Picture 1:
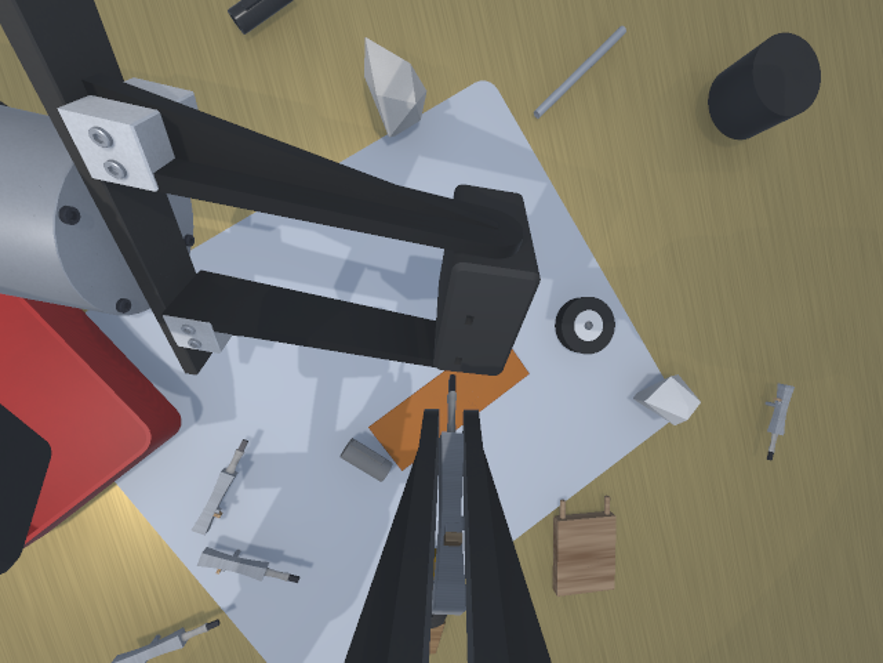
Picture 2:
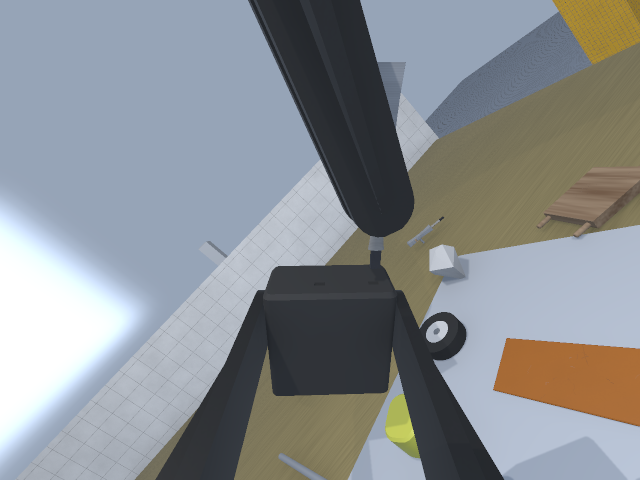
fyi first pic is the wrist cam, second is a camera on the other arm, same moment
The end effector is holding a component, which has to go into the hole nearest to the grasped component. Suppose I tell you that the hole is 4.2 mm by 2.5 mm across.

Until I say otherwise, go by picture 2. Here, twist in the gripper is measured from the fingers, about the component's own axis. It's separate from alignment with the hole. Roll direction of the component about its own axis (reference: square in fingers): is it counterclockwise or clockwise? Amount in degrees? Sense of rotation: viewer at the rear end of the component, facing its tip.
Can't tell exactly from this view: probably between 23° clockwise and 10° counterclockwise. A closer look or another angle would help.
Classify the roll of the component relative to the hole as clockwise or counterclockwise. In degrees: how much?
Hard to tell from this view: somewhere between 19° clockwise and 15° counterclockwise. I'd look again from closer, or from another side.
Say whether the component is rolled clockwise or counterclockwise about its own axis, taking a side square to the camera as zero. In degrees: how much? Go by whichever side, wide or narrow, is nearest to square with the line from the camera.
Can't tell exactly from this view: somewhere between 2° clockwise and 46° counterclockwise. I'd look again from closer, or from another side.
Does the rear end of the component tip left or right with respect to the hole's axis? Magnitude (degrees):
0°
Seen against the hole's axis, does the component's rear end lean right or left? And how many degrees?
0°
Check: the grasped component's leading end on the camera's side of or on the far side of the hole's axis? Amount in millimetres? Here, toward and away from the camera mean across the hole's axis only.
2 mm to the camera's side
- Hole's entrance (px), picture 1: [458, 361]
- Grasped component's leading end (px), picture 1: [452, 377]
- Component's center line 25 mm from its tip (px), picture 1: [451, 444]
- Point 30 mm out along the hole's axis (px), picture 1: [457, 436]
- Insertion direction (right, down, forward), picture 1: [0.01, -0.73, 0.68]
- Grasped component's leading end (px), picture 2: [374, 267]
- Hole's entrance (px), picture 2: [373, 282]
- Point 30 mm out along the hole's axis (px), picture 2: [377, 209]
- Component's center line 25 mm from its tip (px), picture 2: [378, 203]
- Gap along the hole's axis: 8 mm
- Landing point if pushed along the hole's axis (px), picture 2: [373, 285]
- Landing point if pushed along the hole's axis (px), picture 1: [452, 359]
